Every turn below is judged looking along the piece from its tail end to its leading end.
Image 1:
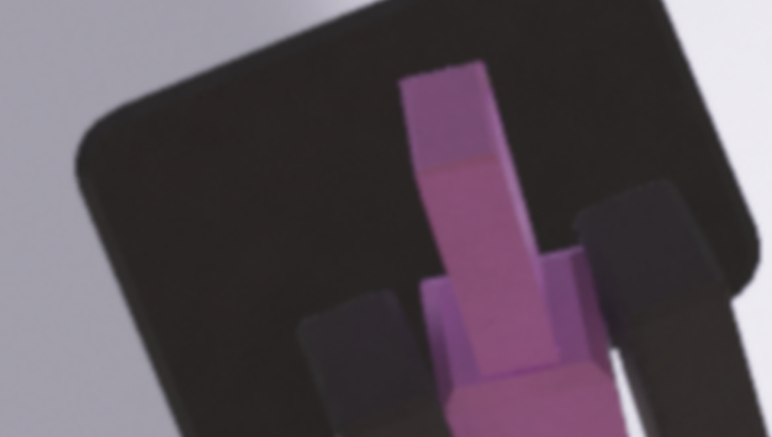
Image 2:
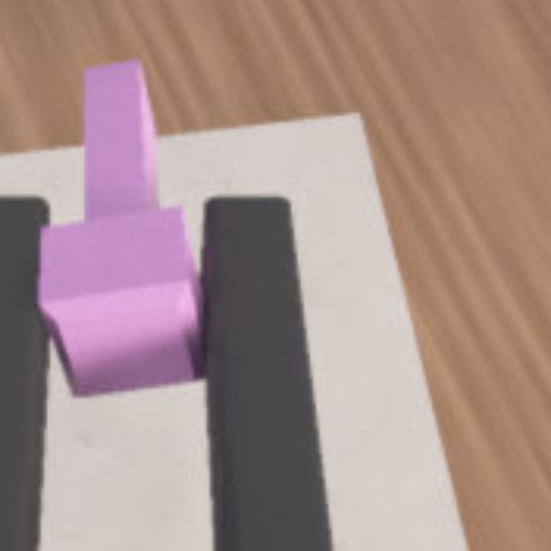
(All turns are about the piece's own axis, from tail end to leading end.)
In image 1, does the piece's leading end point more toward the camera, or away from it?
toward
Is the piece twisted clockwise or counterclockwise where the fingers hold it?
counterclockwise
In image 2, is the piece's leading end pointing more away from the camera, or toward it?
away
